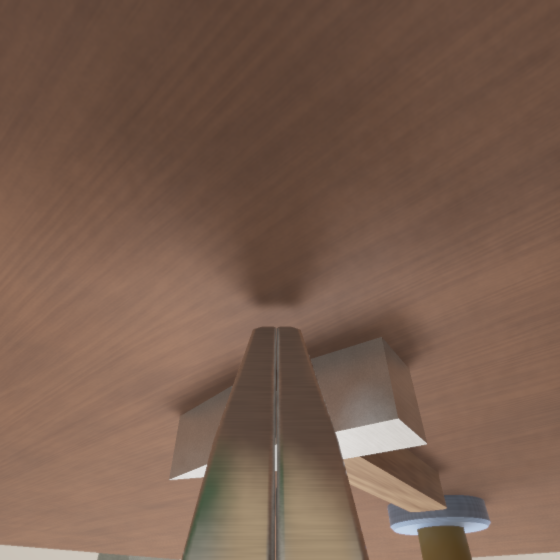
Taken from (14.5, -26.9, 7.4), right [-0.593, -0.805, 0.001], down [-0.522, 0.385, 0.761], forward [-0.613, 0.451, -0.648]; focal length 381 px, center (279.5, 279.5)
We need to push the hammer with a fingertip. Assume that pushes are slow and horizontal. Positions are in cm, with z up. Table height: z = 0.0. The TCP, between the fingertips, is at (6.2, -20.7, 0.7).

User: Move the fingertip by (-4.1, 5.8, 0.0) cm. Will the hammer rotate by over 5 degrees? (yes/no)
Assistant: yes

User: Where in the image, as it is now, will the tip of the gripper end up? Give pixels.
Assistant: (229, 410)

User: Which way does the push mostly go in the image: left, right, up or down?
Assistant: down

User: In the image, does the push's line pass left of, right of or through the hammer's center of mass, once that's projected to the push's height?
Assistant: Left of it
